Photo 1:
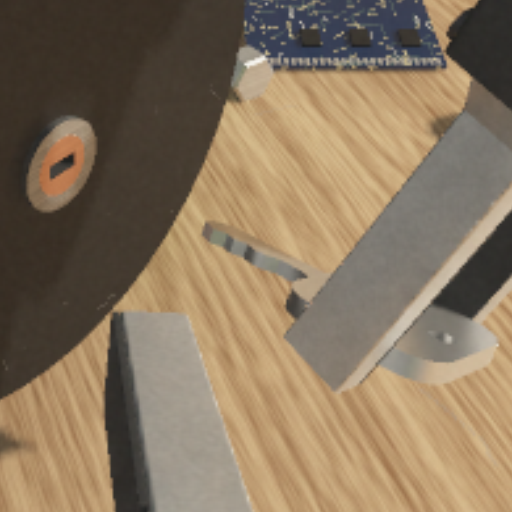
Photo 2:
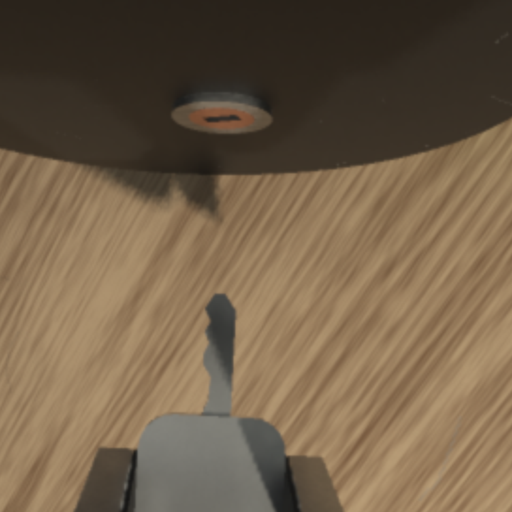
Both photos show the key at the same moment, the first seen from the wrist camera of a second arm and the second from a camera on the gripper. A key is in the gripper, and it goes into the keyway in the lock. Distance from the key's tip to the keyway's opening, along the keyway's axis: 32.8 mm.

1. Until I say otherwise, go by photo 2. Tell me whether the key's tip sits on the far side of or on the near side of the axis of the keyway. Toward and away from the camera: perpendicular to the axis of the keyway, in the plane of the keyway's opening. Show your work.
Photo 2: leading end at (219, 293), keyway at (221, 118)
Photo 1: leading end at (206, 227), keyway at (62, 165)
Let g be the gap along the axis, d the offset away from photo 2's camera, and s the offset to the right in photo 2
s ≈ 1.1 mm
In photo 2 it looks 30.8 mm out along the axis: 0.95 g + 0.3 d = 30.8
In photo 1 it looks -1.9 mm across the axis (down is positive): 0.93 d - 0.37 s = -1.9
Solving: g = 32.9 mm, d = -1.6 mm
Answer: Near side

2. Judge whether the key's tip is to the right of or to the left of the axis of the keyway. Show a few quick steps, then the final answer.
Leading end at (219, 293), keyway at (221, 118)
Gap along the axis ≈ 32.8 mm
Pushed straight in, it lands at (227, 116)
Its miss has a component of 5.7 px right
Scale that way ≈ 5.37 px/mm
Offset = 5.7 / 5.37 = 1.1 mm
Answer: Right

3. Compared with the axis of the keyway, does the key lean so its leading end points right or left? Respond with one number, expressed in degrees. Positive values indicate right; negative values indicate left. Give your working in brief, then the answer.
Leading end at (219, 293)
30 mm back along its center line: (211, 452)
If it were straight, that would be at (212, 452)
The difference has a component of 1.2 px left
At about 5.28 px/mm, that's 1.2 / 5.28 = 0.2 mm
Its rear end leans asin(0.2 / 30) = 0° that way
Answer: 0

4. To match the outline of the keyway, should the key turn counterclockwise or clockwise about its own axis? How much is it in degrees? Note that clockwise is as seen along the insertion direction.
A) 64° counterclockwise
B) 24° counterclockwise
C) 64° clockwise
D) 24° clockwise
B
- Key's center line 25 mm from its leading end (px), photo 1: (328, 290)
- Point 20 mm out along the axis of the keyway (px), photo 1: (143, 207)
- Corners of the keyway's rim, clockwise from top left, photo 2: (201, 117), (236, 114), (241, 119), (208, 122)
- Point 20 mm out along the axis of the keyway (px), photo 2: (217, 226)
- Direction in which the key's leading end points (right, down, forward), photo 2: [0.05, -1.00, -0.05]
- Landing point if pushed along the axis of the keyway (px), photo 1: (68, 157)

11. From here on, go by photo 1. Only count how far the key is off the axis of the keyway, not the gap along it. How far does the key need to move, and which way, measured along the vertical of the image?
1.9 mm toward the bottom

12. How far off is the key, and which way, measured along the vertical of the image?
1.9 mm toward the top
